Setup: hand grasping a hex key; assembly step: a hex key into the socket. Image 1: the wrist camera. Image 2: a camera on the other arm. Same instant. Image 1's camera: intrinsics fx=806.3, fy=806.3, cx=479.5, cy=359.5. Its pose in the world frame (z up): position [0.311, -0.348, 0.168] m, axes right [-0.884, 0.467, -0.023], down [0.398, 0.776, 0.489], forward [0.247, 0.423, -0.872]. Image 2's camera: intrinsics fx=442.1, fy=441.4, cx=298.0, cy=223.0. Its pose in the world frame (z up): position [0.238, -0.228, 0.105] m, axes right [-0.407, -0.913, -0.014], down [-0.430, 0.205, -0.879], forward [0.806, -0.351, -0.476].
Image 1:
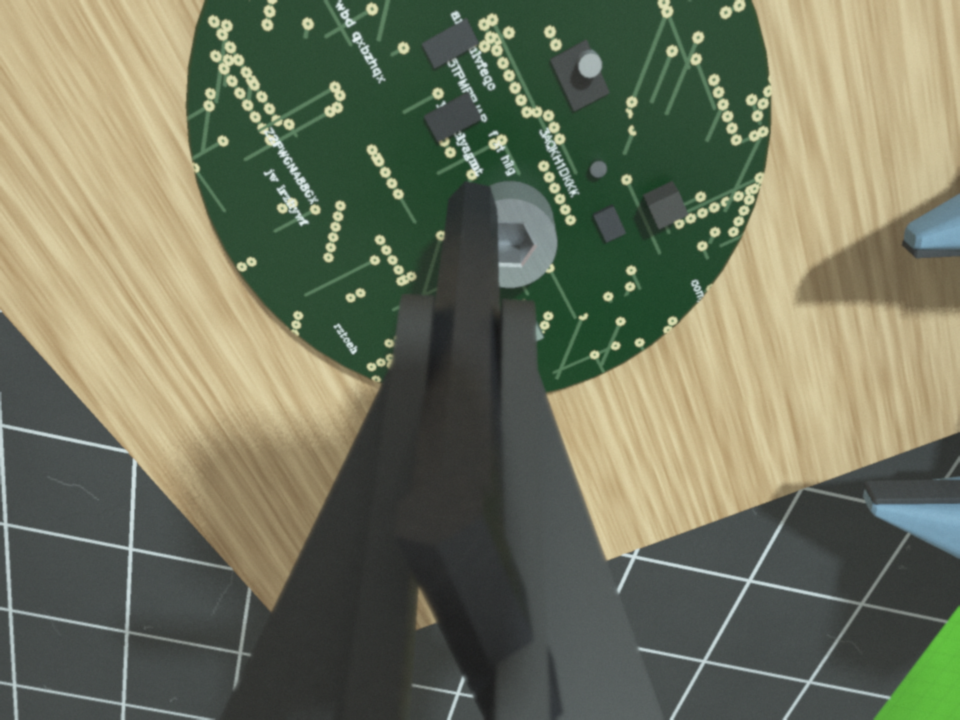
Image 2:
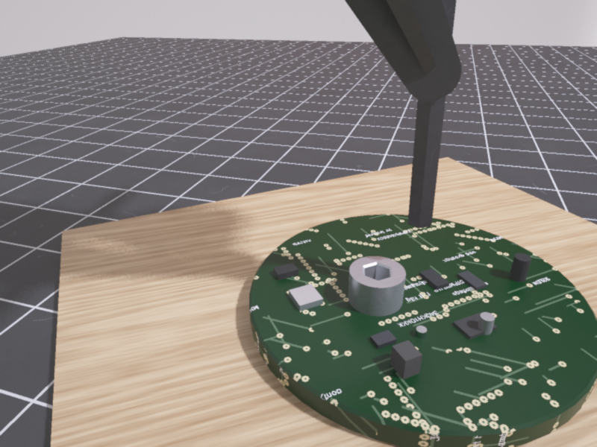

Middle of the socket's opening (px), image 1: (509,244)
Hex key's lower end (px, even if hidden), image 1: (473,203)
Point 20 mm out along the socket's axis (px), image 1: (510,287)
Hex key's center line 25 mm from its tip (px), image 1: (469,266)
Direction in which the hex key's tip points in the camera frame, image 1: [0.01, -0.52, 0.85]
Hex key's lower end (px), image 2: (419,222)
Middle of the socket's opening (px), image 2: (377,271)
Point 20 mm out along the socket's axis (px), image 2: (382,215)
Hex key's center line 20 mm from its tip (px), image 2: (425,163)
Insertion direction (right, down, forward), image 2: [0.01, 0.88, 0.48]
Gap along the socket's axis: 14.5 mm
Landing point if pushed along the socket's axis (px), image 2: (414,261)
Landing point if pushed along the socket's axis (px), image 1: (475,177)
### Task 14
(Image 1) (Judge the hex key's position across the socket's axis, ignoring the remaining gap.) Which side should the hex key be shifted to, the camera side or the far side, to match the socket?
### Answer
The far side, 12.7 mm.
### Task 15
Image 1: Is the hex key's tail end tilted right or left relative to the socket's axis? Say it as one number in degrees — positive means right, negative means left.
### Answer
0.8
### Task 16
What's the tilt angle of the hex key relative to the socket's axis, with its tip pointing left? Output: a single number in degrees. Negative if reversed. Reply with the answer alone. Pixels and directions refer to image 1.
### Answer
0.8
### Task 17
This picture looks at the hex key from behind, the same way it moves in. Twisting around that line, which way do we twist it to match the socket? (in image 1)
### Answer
Counterclockwise.
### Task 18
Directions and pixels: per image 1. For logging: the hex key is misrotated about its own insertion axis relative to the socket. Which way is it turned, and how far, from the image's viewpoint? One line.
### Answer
clockwise 10.7 degrees
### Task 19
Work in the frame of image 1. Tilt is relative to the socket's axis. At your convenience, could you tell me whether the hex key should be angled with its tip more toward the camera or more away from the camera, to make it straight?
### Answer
Away
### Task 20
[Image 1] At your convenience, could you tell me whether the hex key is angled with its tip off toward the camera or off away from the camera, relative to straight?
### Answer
Toward
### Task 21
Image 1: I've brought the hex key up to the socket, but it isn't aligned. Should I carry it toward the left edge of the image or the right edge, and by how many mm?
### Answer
The right edge, 6.7 mm
